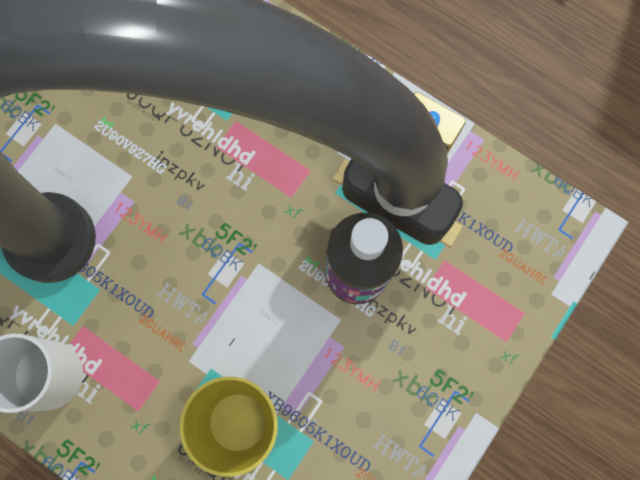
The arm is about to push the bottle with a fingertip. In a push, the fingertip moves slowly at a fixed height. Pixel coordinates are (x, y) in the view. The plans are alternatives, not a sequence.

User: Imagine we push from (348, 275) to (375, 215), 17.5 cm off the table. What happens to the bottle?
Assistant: It starts to tip over.

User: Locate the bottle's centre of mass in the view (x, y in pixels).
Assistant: (361, 260)

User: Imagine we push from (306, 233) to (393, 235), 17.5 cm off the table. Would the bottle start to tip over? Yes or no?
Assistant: Yes
